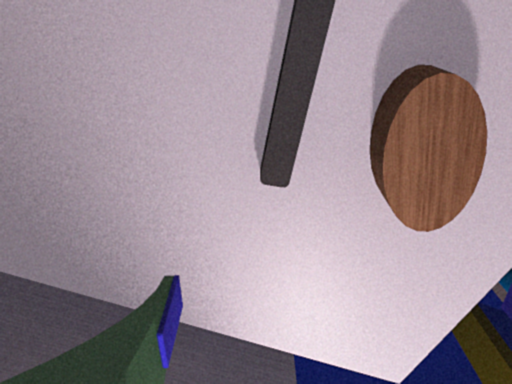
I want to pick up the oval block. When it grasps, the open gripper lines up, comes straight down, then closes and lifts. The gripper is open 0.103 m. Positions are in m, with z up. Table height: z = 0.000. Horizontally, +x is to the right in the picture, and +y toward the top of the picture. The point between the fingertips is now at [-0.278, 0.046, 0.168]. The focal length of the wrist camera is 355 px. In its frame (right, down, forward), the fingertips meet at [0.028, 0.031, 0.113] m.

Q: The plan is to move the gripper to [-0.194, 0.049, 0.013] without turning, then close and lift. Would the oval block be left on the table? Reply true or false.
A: false

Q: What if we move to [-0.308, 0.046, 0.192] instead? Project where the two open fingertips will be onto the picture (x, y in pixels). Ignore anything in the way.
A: [47, 355] and [445, 356]

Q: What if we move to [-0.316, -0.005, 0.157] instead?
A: [104, 362] and [354, 363]

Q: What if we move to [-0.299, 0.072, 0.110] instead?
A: [149, 145] and [392, 145]

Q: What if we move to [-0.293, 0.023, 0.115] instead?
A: [174, 246] and [389, 247]

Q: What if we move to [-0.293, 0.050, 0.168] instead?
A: [129, 279] and [461, 280]

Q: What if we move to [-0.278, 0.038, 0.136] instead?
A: [198, 247] and [451, 248]

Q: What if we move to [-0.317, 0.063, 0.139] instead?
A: [84, 196] and [366, 197]

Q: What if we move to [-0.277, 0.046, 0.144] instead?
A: [195, 244] and [469, 245]
